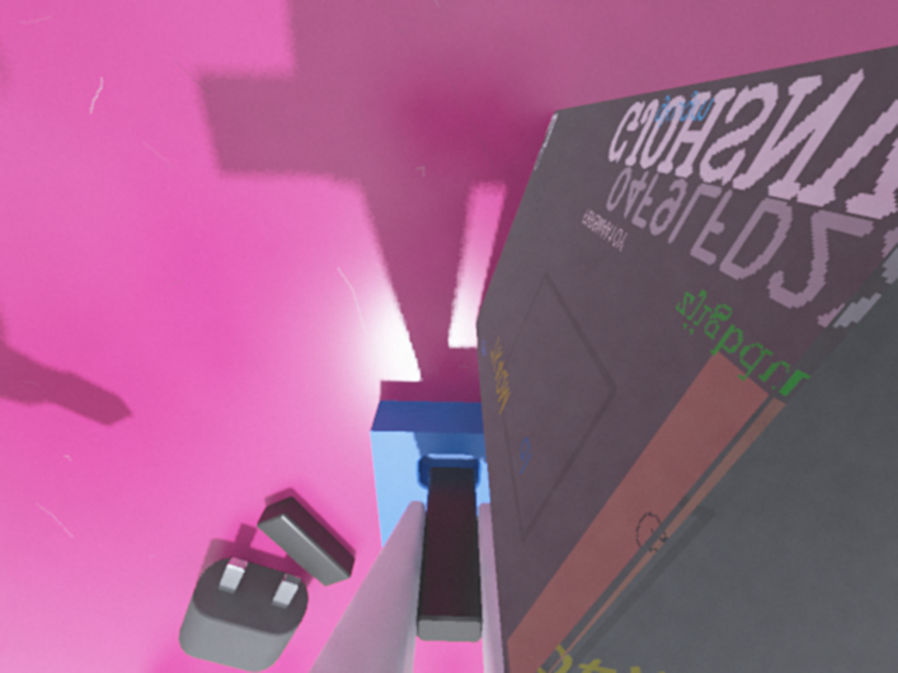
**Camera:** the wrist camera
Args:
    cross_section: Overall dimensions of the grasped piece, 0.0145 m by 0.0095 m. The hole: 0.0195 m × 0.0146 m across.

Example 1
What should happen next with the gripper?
It's lined up and straight, so slide it straight in.
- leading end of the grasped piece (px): (452, 476)
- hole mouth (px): (448, 473)
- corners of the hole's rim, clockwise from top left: (417, 455), (480, 457), (478, 490), (418, 488)
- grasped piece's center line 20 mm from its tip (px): (451, 533)
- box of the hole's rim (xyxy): [417, 455, 480, 490]
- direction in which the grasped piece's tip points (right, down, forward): [0.02, -0.46, 0.89]
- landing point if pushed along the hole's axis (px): (452, 473)
